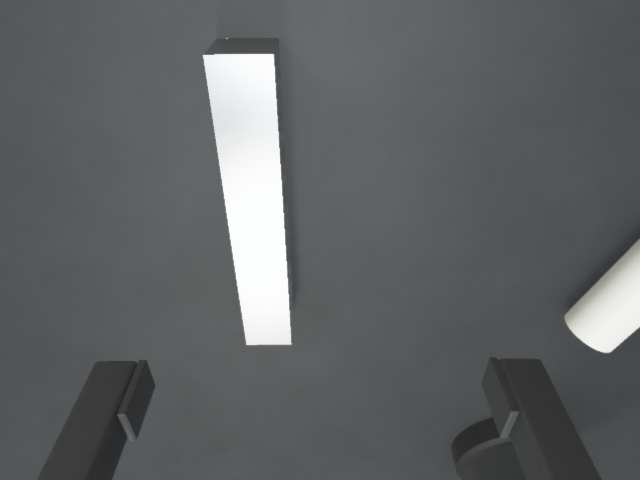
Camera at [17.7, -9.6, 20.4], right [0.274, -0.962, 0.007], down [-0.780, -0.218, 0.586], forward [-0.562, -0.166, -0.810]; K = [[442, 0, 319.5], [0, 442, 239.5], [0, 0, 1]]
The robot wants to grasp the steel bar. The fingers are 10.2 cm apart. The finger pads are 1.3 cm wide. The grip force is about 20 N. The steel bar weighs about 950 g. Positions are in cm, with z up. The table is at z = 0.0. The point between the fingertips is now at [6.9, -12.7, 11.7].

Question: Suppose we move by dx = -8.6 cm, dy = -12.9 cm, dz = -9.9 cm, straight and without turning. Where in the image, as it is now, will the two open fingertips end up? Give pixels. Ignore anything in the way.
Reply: [395, 360] and [553, 359]

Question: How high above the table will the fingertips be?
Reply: 1.9 cm

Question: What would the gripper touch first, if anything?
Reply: Nothing

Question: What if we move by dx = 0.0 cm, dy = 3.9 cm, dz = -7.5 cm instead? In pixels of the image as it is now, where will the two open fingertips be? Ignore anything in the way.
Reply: [111, 212] and [349, 211]

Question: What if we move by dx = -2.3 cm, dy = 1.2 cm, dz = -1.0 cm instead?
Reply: [121, 382] and [414, 380]

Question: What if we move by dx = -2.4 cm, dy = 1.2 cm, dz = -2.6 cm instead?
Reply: [135, 349] and [404, 347]
